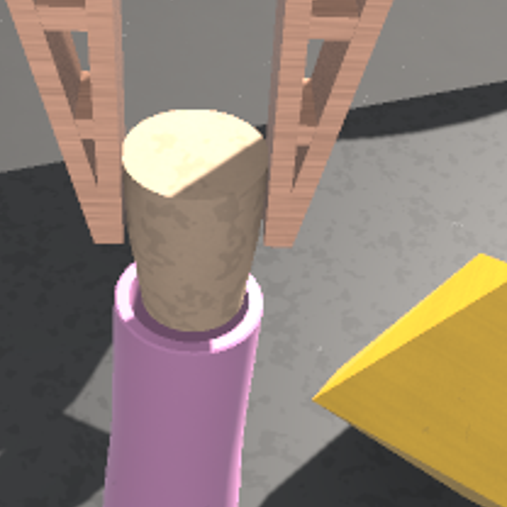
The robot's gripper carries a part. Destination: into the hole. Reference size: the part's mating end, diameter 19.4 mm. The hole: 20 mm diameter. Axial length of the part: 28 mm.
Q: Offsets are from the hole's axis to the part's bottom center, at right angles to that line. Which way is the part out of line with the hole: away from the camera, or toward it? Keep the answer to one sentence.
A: It is out of line toward the camera.
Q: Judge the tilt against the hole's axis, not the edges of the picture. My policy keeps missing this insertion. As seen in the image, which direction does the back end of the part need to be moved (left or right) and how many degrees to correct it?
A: Right, 3 degrees
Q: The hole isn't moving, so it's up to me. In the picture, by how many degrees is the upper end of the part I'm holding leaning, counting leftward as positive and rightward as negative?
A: 3°
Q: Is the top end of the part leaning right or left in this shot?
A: Left.
